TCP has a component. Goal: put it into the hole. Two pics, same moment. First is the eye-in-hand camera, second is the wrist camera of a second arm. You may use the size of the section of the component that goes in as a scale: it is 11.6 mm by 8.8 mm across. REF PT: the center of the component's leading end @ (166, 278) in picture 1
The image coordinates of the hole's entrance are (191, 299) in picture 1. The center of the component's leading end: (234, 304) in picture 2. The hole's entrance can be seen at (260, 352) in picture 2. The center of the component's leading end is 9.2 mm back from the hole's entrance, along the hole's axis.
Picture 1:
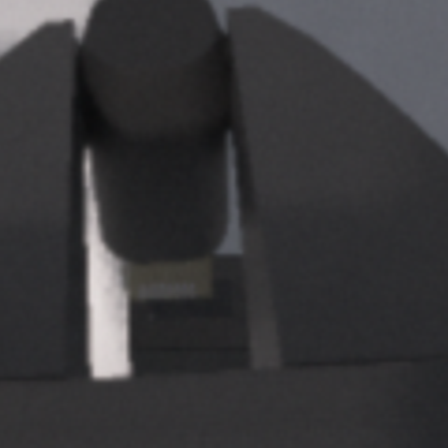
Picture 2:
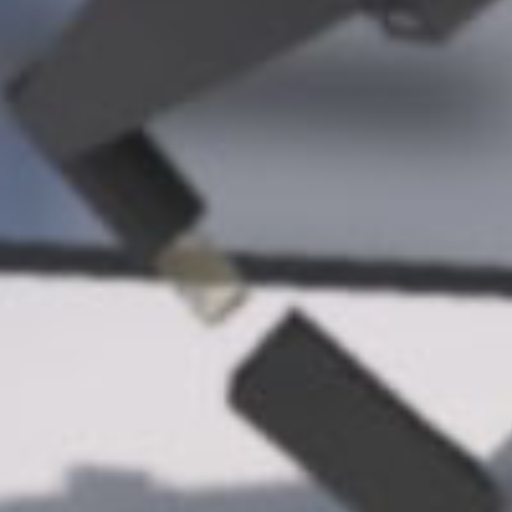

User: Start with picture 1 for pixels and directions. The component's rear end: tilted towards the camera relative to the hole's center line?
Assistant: yes
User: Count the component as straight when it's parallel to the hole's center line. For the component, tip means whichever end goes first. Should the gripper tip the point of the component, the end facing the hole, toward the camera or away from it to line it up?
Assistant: Toward the camera
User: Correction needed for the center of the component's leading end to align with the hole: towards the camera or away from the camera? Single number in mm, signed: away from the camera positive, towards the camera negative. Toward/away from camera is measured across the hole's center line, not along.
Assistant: 3.9
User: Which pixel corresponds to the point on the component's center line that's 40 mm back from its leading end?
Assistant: (154, 87)
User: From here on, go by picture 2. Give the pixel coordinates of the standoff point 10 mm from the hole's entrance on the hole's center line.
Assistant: (215, 313)
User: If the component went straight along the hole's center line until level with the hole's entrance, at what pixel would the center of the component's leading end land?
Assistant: (275, 340)
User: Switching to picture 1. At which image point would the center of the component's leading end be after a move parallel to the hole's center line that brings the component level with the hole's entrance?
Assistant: (167, 320)
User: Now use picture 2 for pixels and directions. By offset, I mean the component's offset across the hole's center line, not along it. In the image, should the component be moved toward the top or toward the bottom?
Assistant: Bottom
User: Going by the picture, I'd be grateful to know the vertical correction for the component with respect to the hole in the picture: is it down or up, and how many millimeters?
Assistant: Down, 3.1 mm
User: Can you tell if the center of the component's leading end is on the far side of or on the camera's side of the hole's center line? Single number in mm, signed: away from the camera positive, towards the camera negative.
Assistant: -4.2
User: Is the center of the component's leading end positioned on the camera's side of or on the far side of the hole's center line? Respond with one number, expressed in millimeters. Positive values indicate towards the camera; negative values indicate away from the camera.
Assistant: 4.2
